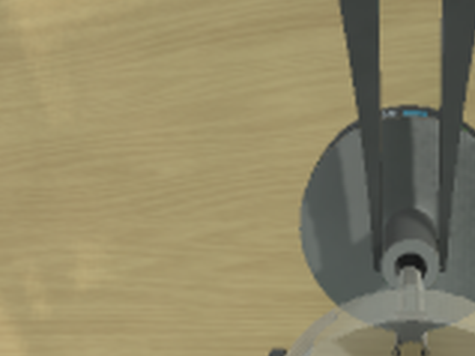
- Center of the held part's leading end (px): x=410, y=276
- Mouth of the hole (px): x=410, y=268
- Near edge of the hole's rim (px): x=410, y=252
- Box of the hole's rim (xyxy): [394, 252, 426, 283]
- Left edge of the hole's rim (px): x=393, y=268
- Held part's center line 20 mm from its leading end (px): x=410, y=308
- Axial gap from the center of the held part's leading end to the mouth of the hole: 17.4 mm
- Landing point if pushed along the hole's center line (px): x=410, y=253
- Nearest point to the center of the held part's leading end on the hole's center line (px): x=410, y=292

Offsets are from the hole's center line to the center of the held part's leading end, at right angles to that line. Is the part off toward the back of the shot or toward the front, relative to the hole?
Toward the front

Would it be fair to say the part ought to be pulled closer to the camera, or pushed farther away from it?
pushed

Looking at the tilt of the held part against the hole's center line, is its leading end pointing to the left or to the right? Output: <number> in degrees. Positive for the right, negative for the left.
0.0

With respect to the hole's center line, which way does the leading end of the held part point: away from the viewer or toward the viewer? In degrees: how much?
0.0°
